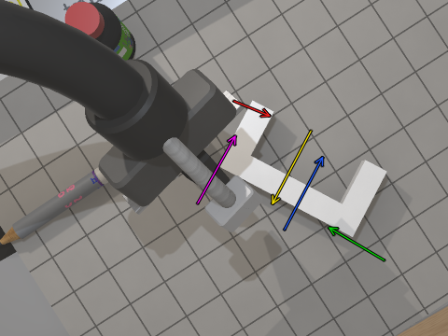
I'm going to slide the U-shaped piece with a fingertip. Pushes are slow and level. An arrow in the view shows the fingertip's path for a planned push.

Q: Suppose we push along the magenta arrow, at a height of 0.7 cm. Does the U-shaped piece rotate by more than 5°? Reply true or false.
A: true
